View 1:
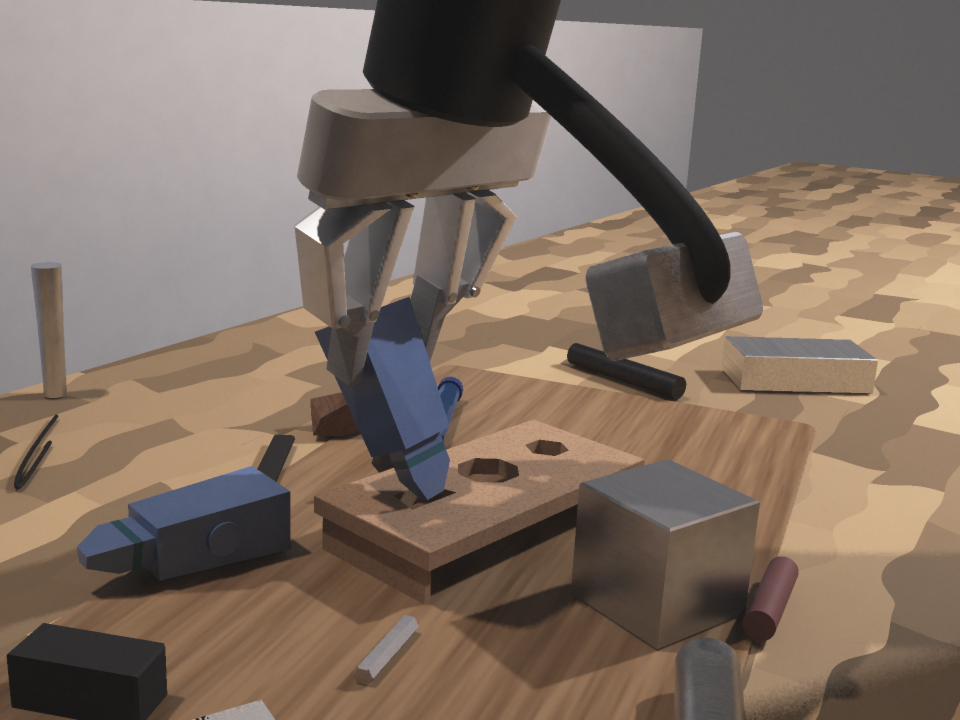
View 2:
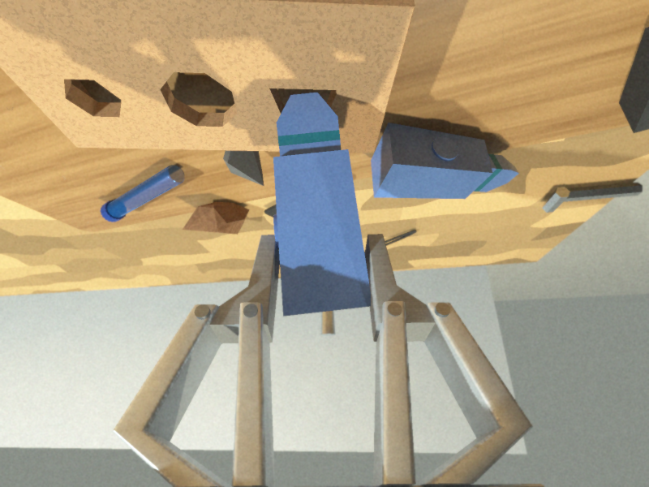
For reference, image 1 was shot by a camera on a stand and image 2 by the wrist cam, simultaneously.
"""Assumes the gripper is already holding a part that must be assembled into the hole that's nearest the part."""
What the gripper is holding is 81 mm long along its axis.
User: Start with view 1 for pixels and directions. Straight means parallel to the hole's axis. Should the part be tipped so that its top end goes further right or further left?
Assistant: right
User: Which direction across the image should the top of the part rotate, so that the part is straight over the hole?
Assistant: Right
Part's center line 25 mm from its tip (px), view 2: x=311, y=161
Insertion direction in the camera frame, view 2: [-0.01, -0.92, 0.40]
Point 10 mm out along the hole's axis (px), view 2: x=303, y=123
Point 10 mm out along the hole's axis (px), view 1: x=422, y=473
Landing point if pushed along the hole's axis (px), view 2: x=304, y=93
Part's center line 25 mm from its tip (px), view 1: x=410, y=440
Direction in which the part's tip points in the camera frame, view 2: [-0.11, -0.99, -0.04]
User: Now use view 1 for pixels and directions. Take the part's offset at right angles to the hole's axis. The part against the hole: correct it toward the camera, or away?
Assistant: away
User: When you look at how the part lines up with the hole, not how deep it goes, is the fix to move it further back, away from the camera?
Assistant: Yes
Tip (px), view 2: x=304, y=96
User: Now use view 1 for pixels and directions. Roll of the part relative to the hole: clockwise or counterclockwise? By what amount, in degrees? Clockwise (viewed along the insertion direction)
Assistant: 3° counterclockwise
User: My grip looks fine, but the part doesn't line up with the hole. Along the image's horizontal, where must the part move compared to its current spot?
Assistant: To the left of it.
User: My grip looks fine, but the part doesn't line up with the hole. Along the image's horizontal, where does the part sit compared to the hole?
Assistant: To the right of it.
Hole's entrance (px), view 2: x=304, y=104
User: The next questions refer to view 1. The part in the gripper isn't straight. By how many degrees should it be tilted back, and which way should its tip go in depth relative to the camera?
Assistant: 14°, tip away from the camera
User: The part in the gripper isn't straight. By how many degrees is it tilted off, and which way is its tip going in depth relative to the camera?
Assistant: 14°, tip toward the camera
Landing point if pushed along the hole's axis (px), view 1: x=431, y=499
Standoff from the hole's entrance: 2 mm
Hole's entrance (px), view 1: x=422, y=495
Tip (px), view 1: x=431, y=496
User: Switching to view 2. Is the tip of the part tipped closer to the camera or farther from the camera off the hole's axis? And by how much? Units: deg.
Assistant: 25° closer
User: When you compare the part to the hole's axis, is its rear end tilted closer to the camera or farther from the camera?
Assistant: Farther
